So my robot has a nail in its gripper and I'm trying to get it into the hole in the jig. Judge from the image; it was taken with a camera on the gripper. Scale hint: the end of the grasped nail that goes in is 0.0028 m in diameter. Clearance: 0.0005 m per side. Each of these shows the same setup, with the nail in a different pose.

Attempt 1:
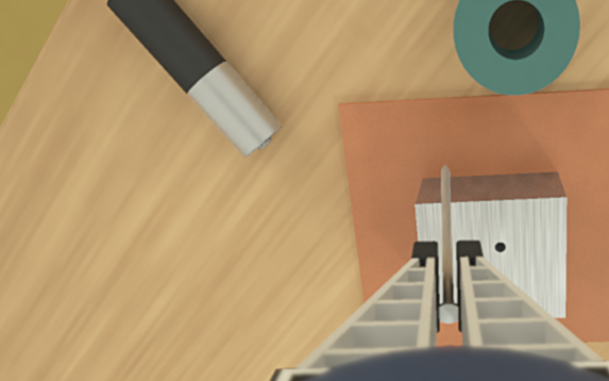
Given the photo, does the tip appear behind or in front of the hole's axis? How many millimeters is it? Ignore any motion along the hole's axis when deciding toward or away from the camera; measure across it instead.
28 mm in front
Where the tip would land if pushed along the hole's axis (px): [445, 163]

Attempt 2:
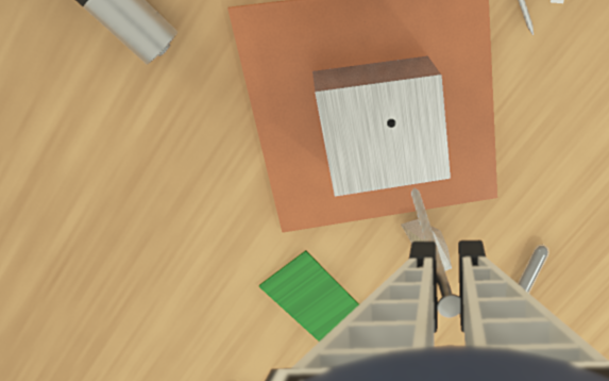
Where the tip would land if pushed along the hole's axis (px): [388, 123]

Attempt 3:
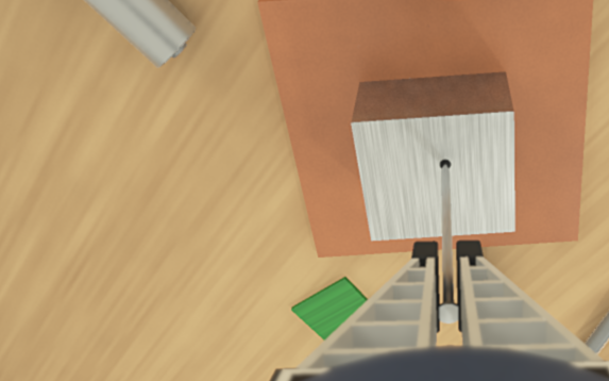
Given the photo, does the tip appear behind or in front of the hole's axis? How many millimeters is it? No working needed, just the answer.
0 mm
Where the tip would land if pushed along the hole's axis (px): [445, 164]

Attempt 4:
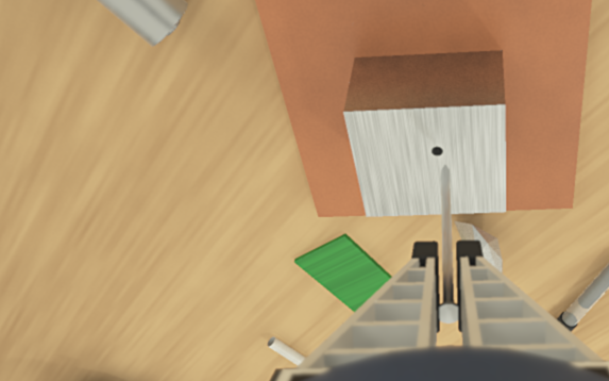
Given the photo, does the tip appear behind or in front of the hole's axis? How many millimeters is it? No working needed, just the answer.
1 mm behind
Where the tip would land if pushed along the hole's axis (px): [445, 153]

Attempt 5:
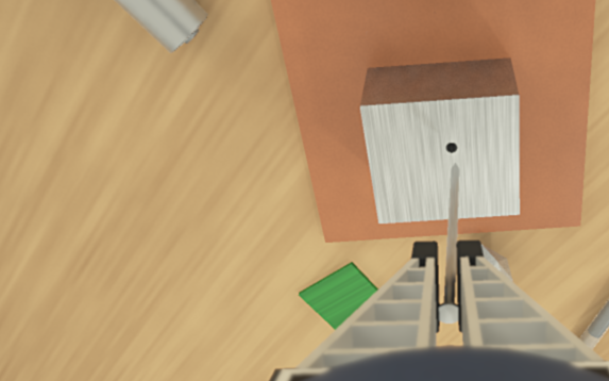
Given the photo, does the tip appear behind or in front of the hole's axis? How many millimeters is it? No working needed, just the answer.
1 mm behind
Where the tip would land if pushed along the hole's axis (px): [454, 151]

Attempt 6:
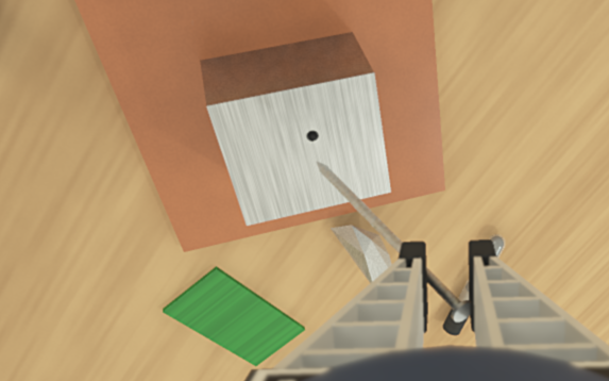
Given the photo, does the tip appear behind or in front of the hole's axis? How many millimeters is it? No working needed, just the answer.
0 mm
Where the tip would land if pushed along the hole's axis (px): [308, 138]

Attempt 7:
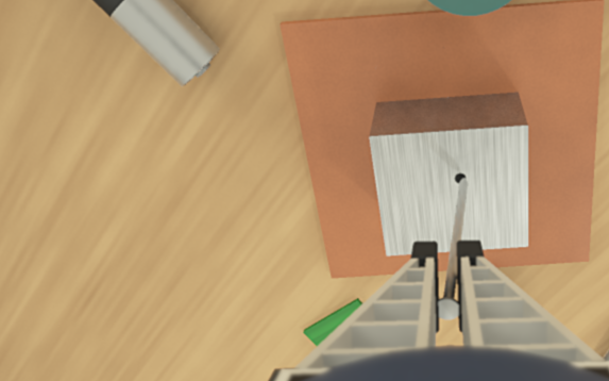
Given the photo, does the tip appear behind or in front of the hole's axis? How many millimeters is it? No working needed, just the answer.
1 mm in front
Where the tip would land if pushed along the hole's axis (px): [464, 175]

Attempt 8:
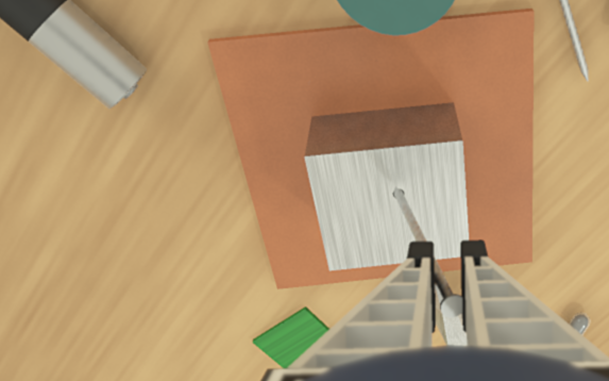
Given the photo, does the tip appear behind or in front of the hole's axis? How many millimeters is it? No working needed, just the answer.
3 mm in front
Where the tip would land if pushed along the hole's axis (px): [395, 185]
